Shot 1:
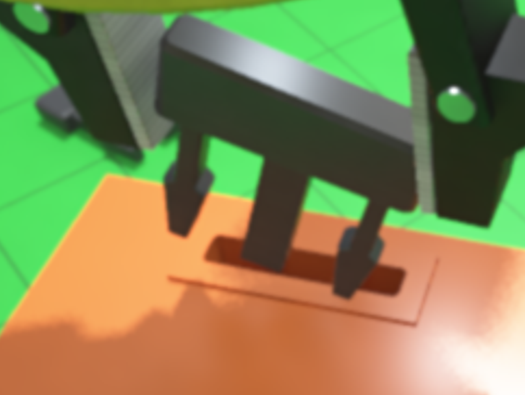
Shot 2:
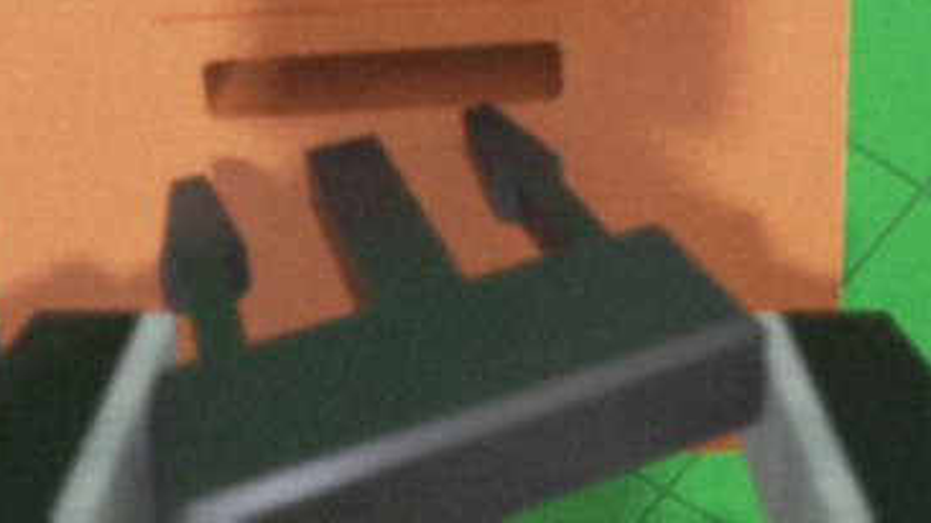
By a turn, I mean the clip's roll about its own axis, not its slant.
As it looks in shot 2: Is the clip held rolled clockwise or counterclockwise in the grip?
Counterclockwise

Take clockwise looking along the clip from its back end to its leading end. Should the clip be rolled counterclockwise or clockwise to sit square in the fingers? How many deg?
Clockwise, 5°
